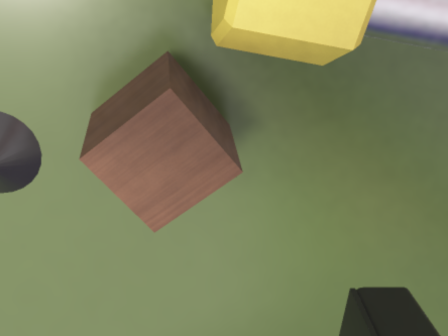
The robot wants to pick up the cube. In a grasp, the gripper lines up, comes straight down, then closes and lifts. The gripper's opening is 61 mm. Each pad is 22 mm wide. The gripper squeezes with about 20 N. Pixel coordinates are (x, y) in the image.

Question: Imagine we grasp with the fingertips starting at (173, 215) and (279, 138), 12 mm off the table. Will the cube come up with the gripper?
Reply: No
